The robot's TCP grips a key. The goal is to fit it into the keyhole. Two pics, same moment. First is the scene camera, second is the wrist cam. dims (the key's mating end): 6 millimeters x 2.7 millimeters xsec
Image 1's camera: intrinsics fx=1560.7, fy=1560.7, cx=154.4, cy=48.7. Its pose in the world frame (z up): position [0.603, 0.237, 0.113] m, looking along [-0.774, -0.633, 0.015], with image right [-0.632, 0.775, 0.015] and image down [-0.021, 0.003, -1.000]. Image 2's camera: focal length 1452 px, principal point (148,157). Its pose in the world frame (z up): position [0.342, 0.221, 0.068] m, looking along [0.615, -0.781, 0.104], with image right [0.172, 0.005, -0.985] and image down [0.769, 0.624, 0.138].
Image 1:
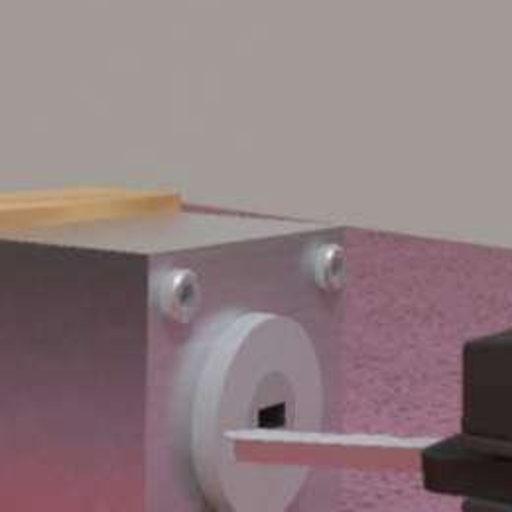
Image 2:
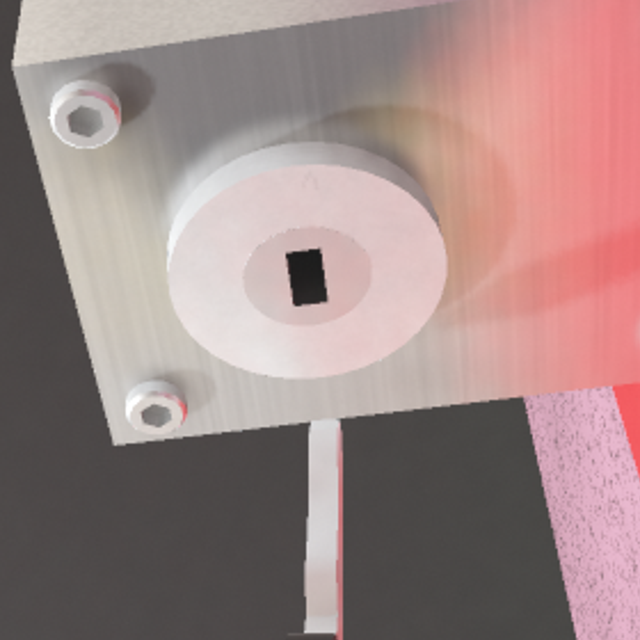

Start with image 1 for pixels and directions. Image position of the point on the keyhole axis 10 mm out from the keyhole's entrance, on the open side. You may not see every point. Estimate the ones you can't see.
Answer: (339,429)
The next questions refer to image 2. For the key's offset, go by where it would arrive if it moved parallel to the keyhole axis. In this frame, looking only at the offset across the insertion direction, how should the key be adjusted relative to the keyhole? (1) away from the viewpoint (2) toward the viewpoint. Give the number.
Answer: 2
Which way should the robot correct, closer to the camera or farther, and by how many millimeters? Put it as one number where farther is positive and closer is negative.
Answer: -16 mm
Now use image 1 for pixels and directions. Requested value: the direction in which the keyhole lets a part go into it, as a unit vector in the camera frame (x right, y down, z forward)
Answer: [-0.81, 0.00, 0.59]
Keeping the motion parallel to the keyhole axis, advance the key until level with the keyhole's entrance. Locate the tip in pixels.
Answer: (201,439)
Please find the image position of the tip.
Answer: (227,443)
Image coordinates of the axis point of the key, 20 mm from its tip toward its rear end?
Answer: (376,451)
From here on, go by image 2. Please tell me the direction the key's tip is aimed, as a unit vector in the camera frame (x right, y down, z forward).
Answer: [0.11, -0.59, 0.80]
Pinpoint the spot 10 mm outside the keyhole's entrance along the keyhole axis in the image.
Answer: (316,350)
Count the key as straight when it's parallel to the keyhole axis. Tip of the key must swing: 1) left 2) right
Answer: 1
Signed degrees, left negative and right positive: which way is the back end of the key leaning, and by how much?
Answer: -6°
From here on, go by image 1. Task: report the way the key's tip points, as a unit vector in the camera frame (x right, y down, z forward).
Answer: [-0.81, 0.10, 0.58]
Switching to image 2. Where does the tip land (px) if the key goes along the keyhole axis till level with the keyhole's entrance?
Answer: (323,399)
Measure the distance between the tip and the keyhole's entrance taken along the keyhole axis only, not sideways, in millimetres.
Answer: 4
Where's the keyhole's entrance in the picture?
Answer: (307,277)
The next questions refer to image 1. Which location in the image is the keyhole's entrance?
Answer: (271,417)
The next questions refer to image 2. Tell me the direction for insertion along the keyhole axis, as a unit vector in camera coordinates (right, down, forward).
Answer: [0.00, -0.58, 0.82]
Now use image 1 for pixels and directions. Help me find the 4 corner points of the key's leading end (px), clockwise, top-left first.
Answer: (222,433), (230,431), (232,453), (223,456)
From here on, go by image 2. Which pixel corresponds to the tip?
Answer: (326,426)
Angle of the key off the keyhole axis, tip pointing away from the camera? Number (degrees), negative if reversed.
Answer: 0
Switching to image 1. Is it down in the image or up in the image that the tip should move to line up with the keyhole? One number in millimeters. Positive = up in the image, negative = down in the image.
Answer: 4
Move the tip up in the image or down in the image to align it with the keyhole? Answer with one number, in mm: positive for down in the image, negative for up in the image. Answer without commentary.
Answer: -4
